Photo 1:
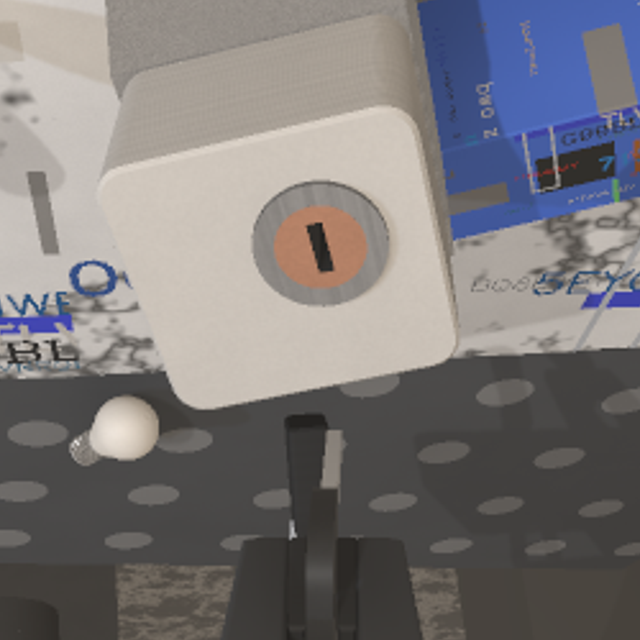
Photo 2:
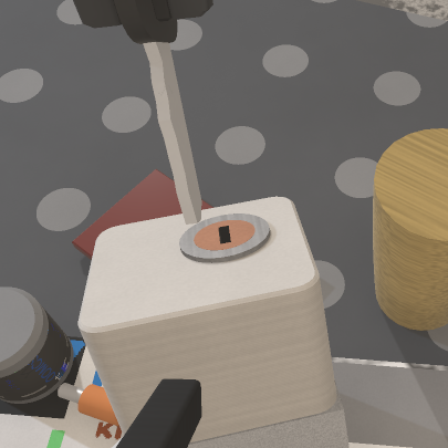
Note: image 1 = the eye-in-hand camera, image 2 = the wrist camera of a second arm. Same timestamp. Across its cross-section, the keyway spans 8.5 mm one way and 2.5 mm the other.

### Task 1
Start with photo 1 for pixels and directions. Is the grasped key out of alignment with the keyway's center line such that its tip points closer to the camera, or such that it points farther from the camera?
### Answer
farther
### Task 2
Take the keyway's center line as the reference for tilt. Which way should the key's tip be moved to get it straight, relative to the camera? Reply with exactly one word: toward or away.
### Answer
toward
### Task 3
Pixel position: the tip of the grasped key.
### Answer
(334, 446)
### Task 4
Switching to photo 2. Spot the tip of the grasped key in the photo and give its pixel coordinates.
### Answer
(193, 222)
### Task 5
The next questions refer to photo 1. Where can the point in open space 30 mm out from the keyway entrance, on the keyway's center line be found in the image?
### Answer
(318, 362)
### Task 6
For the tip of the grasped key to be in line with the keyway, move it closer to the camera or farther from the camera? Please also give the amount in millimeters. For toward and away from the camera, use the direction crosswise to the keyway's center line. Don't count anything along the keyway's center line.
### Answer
26 mm closer
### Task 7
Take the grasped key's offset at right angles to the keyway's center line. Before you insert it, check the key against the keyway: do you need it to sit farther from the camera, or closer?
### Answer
Closer
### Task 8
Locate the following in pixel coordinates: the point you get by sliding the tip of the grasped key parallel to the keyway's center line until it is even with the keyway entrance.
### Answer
(334, 384)
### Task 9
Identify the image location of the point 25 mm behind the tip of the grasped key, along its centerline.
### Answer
(328, 520)
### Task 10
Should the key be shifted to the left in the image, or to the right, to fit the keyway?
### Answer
It should be shifted to the left.
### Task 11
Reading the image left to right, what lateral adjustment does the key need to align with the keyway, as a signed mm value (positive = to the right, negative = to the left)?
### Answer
-2 mm
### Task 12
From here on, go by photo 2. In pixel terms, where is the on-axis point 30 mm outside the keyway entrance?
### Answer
(194, 106)
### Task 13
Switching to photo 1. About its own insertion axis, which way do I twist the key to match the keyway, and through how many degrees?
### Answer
Counterclockwise, through 13.6 degrees.
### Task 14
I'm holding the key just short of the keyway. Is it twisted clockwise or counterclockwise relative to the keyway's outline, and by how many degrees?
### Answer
Clockwise, 13.6 degrees.
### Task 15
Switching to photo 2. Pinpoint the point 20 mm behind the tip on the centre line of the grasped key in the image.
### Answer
(169, 110)
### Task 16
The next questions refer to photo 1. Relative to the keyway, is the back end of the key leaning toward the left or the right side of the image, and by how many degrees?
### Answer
Toward the left side, 2.3 degrees
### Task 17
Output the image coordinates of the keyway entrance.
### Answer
(320, 247)
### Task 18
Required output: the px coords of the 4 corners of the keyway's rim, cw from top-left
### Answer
(305, 225), (321, 221), (334, 270), (319, 273)
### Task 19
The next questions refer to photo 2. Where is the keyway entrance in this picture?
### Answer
(224, 234)
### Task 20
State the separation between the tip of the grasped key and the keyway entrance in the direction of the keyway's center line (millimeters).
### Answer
17
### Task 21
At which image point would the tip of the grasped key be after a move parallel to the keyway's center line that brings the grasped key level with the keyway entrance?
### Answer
(212, 296)
